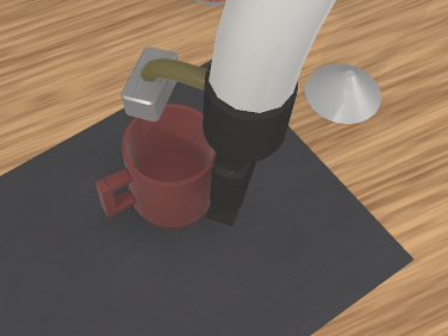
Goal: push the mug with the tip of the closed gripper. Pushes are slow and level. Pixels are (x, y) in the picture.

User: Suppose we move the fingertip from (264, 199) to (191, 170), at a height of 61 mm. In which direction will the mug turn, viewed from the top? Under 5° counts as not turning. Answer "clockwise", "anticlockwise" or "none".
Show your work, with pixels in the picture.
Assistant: In the picture, it goes mostly left.
The center of mass is at (165, 174). Projected to the push's height, it's at (164, 158).
The push's line passes through the center of mass.
Pushing left, through the center of mass, slides it with almost no turn.
Answer: none
